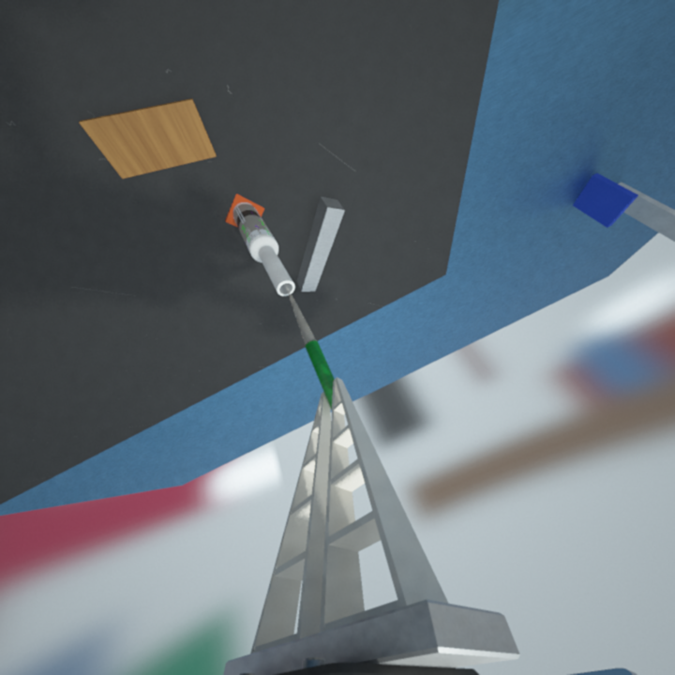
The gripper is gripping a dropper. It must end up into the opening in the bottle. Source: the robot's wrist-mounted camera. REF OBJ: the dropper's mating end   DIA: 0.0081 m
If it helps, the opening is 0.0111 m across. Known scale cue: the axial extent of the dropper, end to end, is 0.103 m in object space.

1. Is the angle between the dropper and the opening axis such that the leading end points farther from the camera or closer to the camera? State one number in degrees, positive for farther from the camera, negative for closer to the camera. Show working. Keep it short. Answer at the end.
Leading end at (286, 287)
50 mm back along its center line: (309, 339)
If it were straight, that would be at (311, 332)
The difference has a component of 6.0 px farther from the camera
At about 0.86 px/mm, that's 6.0 / 0.86 = 7.0 mm
Its back end leans asin(7.0 / 50) = 8° that way, so its leading end points closer to the camera
Final answer: -8

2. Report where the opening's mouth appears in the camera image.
(286, 288)

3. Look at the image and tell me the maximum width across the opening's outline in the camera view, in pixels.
14

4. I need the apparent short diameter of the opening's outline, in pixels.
11

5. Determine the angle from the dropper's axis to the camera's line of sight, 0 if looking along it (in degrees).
50

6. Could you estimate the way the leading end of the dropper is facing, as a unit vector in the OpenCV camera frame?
[-0.40, -0.81, 0.42]

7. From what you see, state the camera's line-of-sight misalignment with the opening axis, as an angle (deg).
42

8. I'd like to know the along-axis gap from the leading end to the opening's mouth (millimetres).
1.2

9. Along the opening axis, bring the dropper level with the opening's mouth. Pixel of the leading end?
(286, 286)
